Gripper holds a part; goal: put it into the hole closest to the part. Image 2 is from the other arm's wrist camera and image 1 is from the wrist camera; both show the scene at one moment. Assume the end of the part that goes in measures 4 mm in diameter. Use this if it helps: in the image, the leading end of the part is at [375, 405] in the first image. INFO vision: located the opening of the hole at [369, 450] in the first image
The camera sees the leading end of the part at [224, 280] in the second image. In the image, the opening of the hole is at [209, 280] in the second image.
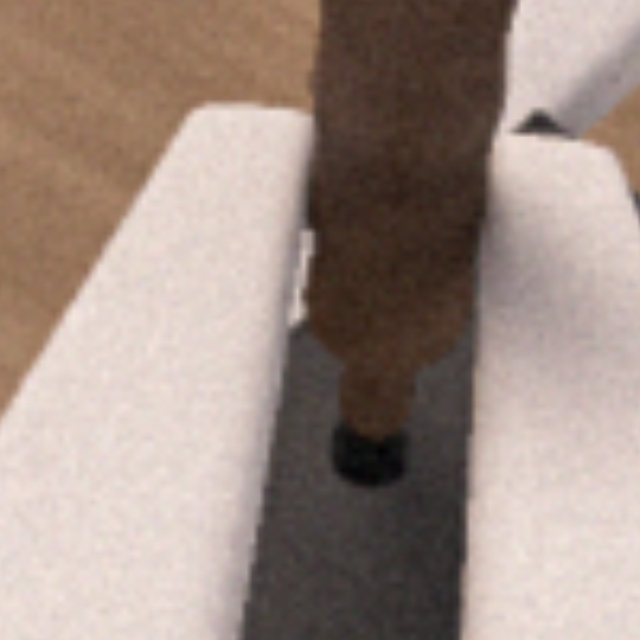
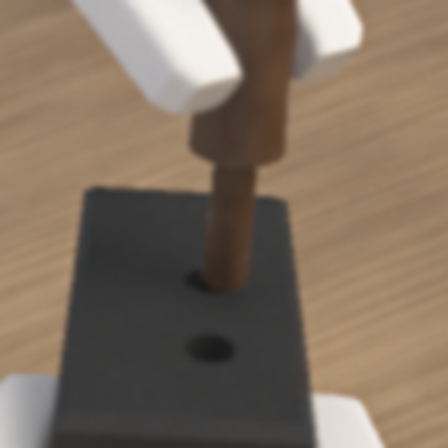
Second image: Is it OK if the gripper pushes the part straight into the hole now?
No. Move the part 1.4 mm to the left and 1.7 mm further from the camera. Then slide it straight in.
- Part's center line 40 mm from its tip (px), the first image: [415, 20]
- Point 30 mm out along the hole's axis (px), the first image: [396, 193]
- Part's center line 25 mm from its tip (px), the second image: [247, 21]
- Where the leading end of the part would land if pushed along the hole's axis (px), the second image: [223, 291]
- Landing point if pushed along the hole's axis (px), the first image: [374, 413]
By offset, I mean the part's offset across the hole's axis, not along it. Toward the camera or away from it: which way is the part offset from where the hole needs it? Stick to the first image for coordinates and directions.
Away
